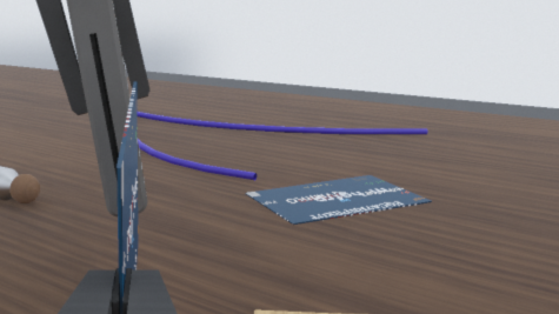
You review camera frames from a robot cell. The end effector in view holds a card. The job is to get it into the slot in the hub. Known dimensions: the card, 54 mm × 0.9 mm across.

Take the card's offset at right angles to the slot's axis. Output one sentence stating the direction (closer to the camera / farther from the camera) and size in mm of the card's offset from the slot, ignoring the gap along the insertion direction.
The card is 14 mm farther from the camera.
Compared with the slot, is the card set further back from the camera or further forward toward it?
Further back
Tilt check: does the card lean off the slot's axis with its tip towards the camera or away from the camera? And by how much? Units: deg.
0°
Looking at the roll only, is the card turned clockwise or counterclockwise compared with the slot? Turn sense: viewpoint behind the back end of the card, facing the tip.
clockwise
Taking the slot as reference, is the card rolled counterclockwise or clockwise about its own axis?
clockwise
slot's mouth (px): (108, 117)
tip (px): (136, 165)
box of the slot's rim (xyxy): [89, 33, 126, 196]
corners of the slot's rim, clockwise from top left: (89, 34), (96, 33), (126, 195), (119, 196)
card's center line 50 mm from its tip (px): (129, 226)
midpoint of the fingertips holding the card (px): (124, 279)
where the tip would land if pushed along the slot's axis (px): (135, 156)
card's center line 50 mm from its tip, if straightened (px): (144, 225)
